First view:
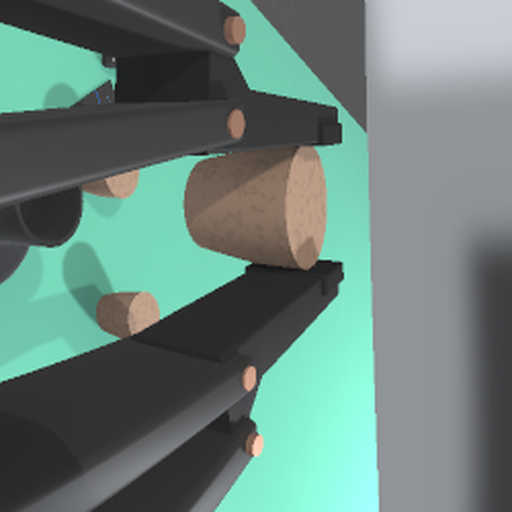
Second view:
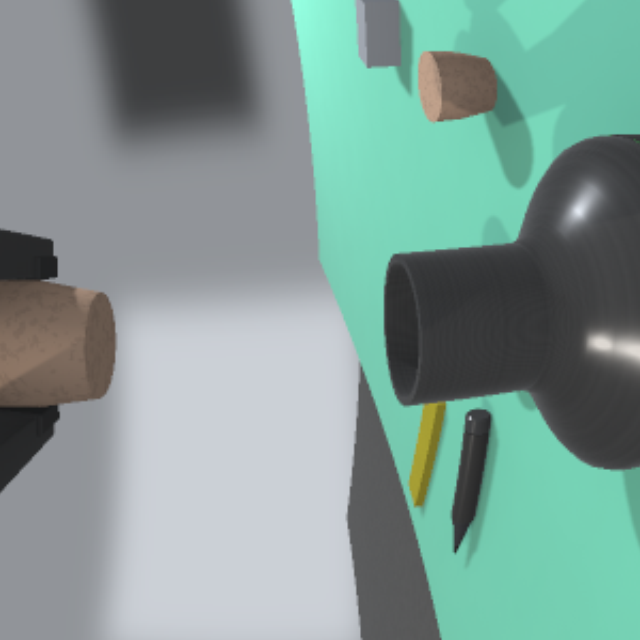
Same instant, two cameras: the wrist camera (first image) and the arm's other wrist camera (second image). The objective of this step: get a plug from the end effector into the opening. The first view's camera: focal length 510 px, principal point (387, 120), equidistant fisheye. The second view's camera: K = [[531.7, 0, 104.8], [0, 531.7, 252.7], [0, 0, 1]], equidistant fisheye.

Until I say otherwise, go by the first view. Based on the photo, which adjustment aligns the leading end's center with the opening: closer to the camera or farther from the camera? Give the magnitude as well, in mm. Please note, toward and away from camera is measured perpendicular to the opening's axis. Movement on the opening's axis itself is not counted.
farther, 4 mm

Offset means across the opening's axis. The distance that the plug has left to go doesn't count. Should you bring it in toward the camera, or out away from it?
Out away from it

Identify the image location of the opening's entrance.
(51, 198)

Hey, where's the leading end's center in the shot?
(207, 203)

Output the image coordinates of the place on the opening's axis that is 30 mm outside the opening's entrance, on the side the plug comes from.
(110, 198)

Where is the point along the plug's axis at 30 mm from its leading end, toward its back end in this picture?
(307, 206)

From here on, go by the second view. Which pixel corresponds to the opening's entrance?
(400, 330)

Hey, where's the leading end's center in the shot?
(101, 345)

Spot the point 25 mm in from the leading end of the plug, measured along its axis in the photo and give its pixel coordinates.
(6, 342)

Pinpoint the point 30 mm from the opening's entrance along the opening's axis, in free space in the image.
(274, 340)

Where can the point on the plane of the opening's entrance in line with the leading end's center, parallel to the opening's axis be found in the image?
(404, 326)

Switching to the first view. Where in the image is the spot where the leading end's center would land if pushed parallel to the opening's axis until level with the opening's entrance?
(43, 203)
